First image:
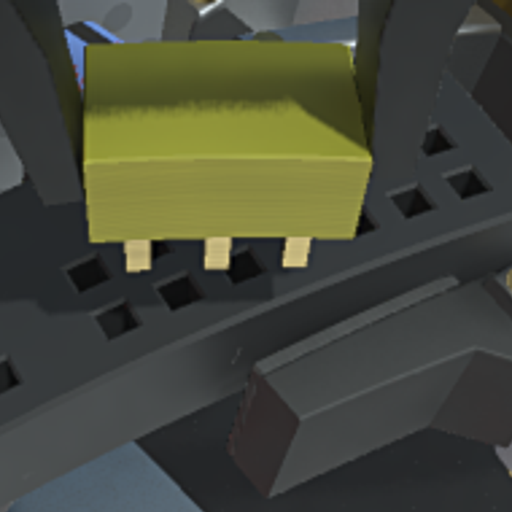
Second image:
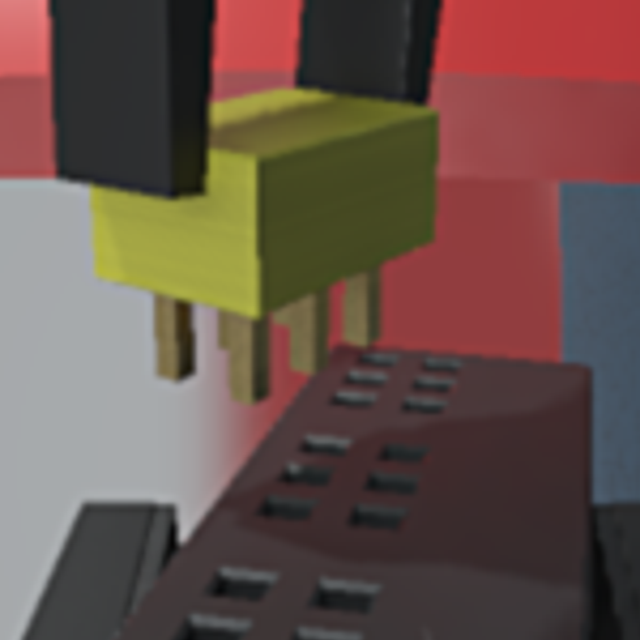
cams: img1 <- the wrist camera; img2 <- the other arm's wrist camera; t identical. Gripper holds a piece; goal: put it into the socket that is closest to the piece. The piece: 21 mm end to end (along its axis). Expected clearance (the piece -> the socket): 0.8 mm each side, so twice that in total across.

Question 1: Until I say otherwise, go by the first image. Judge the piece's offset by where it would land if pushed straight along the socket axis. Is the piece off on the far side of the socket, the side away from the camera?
No
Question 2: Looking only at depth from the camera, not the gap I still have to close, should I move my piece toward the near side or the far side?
Toward the far side.
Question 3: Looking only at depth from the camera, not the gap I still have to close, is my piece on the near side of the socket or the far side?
It's on the near side.
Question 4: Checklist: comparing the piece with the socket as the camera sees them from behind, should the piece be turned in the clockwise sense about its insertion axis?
No
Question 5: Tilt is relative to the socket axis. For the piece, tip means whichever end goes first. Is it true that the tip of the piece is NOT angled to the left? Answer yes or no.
no
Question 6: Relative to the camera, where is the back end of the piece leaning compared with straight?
Away from the camera
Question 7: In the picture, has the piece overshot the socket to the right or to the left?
It has overshot to the right.
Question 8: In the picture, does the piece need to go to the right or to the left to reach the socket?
It needs to go to the left.
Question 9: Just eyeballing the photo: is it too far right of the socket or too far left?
It's too far right.
